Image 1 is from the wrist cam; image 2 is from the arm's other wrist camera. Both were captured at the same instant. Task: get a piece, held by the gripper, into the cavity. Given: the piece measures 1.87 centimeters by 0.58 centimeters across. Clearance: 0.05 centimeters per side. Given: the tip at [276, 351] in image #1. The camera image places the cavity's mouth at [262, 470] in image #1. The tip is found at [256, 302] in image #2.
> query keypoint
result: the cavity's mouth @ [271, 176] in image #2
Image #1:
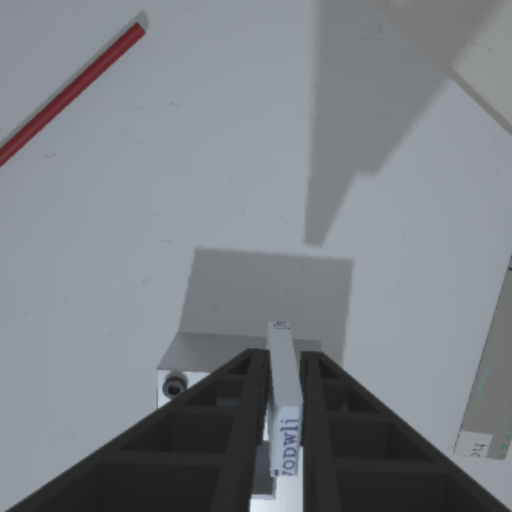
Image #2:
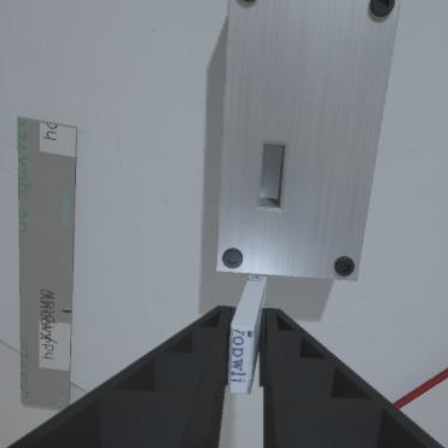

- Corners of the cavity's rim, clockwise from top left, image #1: [253, 442], [275, 444], [272, 497], [250, 496]
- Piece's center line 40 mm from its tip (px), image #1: [286, 439]
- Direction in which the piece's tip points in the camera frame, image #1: [-0.13, -0.35, 0.93]
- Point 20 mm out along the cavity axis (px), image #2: [274, 185]
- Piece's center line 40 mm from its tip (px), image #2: [240, 360]
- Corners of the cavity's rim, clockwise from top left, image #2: [263, 143], [285, 145], [279, 208], [258, 207]
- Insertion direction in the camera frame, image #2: [-0.04, -0.31, 0.95]
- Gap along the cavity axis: 2.6 mm
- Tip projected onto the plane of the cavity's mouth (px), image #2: [256, 298]
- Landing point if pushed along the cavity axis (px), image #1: [276, 347]
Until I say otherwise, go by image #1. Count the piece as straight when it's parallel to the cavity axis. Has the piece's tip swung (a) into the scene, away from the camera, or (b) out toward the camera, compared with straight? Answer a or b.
b
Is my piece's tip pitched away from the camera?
No.
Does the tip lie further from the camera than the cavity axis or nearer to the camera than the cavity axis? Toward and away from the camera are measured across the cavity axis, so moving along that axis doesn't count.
Nearer
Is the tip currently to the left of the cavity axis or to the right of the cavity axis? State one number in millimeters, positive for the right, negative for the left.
0.5
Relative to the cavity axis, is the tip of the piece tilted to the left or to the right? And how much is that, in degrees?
Left, 5°
